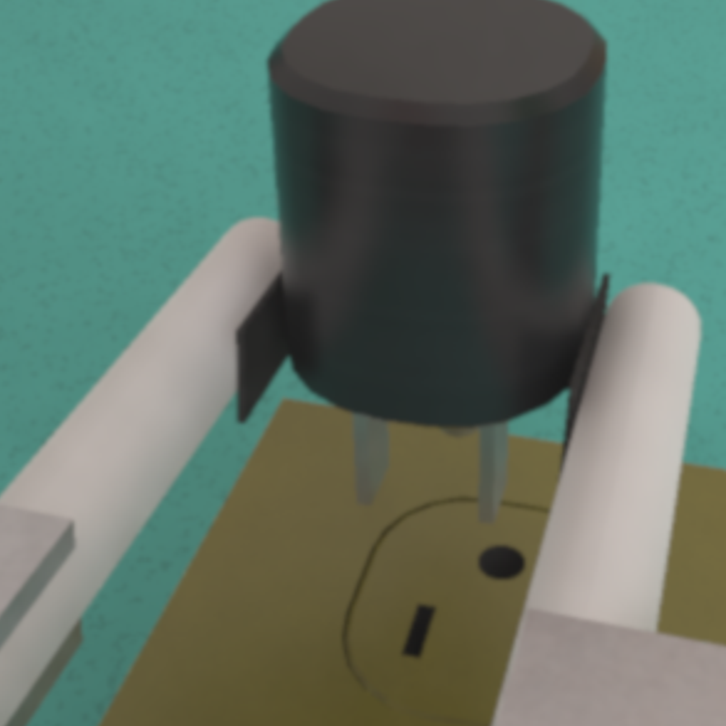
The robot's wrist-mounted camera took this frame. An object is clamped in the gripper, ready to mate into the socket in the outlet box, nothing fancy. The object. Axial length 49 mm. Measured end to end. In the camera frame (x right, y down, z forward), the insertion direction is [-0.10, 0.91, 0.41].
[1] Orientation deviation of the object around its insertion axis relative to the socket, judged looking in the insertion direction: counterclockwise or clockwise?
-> clockwise
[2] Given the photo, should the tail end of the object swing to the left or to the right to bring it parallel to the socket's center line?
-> Right
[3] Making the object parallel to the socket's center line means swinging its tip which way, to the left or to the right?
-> Left
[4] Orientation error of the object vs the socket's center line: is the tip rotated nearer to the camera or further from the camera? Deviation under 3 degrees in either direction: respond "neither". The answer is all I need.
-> neither
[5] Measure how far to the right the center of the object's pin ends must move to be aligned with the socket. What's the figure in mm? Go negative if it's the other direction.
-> 5.8
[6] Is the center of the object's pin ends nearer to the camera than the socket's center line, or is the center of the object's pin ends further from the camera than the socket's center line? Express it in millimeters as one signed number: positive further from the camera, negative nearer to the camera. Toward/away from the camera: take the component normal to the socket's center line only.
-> 9.1
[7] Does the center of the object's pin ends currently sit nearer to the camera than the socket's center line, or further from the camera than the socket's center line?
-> Further
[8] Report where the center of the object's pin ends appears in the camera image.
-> (445, 461)
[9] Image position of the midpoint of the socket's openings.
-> (491, 602)
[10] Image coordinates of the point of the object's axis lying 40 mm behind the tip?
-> (442, 127)
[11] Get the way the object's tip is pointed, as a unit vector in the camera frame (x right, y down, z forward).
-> [-0.04, 0.90, 0.43]
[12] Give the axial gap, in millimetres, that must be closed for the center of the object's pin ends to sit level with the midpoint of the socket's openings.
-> 10.5 mm
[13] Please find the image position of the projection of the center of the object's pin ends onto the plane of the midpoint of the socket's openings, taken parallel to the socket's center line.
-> (441, 537)
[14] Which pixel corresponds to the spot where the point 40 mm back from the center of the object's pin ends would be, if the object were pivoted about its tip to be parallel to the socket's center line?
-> (467, 125)
